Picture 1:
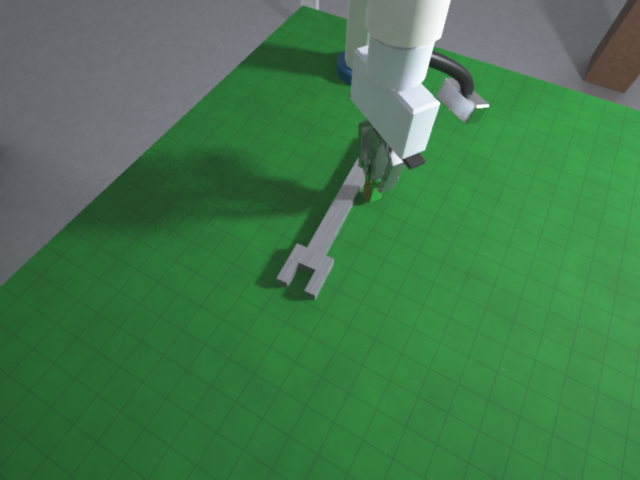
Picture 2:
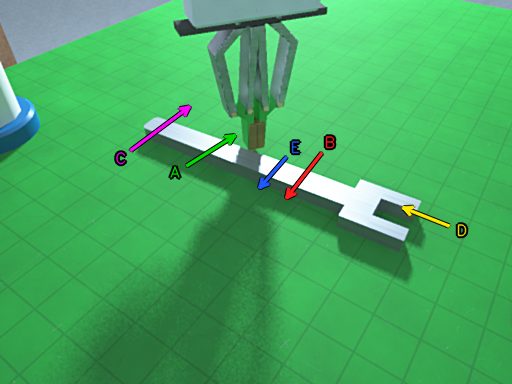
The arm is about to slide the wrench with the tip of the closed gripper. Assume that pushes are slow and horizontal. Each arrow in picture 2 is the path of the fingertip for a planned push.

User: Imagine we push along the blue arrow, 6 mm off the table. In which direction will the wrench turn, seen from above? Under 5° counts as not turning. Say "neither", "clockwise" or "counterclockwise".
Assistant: counterclockwise

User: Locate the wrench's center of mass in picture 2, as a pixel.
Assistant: (274, 174)
